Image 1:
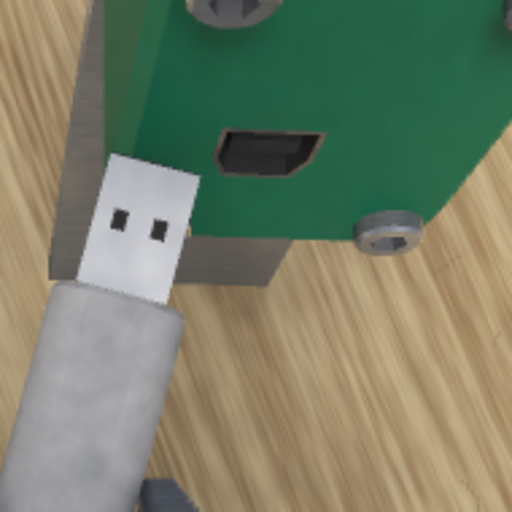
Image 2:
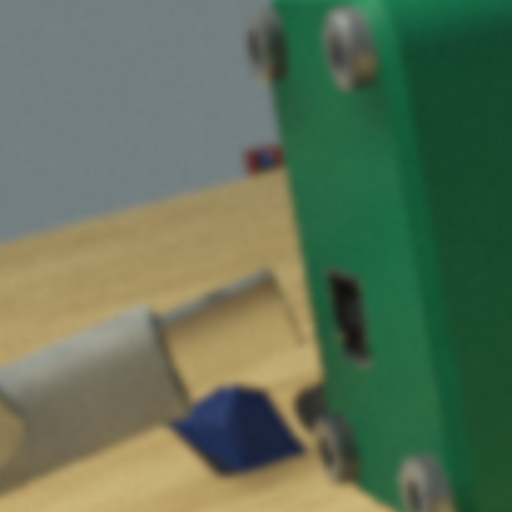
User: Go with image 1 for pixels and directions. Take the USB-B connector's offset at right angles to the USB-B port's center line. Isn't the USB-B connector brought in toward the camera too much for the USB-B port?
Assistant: Yes
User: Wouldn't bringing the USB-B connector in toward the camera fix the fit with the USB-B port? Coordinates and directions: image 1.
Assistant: No
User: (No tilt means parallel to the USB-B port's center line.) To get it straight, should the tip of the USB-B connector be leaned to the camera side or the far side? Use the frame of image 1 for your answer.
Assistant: Lean it 11° to the far side.
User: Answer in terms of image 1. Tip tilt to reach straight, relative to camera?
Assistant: 11° away from the camera.
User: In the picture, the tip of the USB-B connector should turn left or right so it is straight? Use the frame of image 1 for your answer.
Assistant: left
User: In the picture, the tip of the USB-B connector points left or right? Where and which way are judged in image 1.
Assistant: right
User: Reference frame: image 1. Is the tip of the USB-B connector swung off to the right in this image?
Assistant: Yes.
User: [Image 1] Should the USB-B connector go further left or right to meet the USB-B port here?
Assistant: right
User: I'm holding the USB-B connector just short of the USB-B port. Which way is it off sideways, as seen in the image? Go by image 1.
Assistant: Left.
